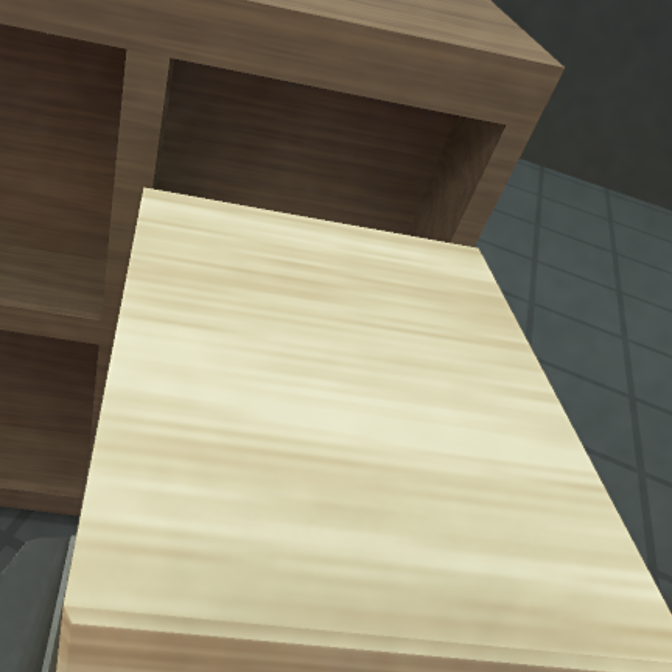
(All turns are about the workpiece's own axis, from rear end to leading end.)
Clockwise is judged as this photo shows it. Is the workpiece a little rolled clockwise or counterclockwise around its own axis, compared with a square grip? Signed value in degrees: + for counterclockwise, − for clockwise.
-16
